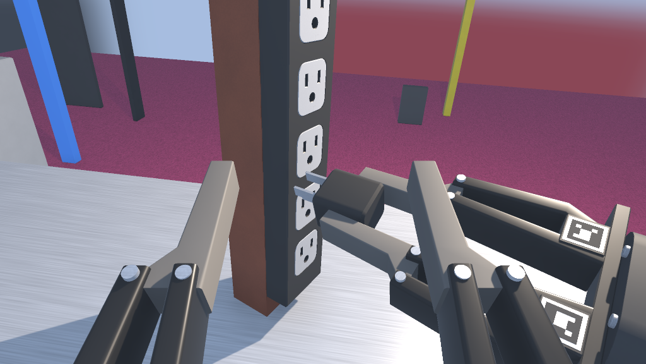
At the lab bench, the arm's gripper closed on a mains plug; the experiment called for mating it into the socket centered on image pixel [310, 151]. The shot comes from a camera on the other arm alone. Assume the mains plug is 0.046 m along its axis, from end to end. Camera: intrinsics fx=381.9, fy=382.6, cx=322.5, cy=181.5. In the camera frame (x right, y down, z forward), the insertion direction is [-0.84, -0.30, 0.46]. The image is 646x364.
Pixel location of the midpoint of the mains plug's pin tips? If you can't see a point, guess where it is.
(302, 188)

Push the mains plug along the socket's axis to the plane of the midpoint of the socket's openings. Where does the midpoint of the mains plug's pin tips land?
(285, 182)

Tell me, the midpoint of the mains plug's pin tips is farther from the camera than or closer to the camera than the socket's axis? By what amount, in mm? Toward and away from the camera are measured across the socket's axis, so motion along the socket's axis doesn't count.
closer, 15 mm

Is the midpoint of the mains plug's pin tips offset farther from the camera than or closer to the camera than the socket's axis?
closer

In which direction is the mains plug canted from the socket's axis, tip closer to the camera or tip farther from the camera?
closer

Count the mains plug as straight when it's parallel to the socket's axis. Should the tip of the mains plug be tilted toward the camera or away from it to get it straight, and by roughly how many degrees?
Away from the camera, 3°

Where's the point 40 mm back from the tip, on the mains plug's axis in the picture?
(363, 210)

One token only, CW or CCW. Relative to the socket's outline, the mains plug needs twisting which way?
CW

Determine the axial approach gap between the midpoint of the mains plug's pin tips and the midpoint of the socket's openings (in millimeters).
12 mm

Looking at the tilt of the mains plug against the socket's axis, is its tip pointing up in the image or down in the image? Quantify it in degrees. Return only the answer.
down, 1°

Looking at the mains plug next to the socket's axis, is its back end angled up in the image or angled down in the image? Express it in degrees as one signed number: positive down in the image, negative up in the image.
-1

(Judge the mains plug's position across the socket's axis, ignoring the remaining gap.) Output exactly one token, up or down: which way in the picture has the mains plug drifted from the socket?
down
